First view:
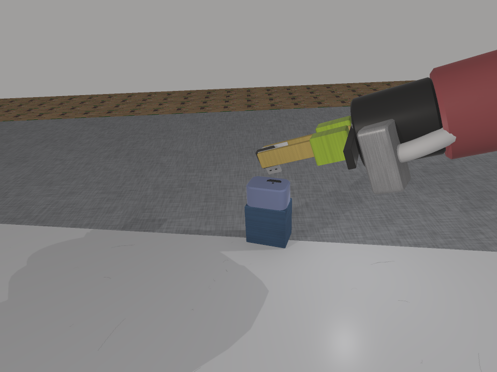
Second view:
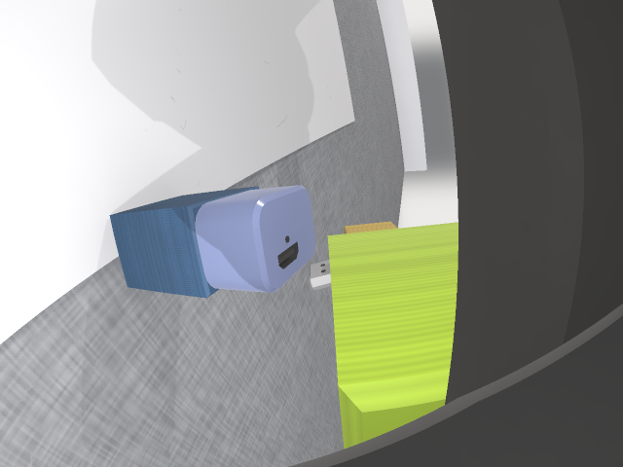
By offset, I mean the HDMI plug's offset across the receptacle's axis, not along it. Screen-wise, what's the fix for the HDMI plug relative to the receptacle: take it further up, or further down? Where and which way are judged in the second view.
Take it further up on the screen.

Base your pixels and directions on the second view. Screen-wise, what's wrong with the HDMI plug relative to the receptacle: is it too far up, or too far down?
It's too far down on the screen.

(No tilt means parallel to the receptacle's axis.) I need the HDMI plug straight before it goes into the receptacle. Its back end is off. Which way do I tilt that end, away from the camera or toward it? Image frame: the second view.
Toward the camera.

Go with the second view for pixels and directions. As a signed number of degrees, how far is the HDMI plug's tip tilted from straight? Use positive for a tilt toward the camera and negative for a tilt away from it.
+17°

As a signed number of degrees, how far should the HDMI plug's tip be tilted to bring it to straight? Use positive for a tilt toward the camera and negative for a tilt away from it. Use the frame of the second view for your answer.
-17°

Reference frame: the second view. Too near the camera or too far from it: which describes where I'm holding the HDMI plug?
Too far from it.

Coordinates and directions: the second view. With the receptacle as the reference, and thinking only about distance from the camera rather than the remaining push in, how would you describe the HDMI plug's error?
Further from the camera than the target

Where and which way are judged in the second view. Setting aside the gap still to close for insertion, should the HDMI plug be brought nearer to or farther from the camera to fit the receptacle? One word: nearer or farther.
nearer

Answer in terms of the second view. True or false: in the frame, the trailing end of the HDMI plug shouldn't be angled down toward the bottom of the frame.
False

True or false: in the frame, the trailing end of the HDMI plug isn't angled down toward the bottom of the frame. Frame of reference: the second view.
True

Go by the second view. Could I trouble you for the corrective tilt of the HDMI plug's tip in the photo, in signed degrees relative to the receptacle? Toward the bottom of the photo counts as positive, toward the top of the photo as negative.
-16°
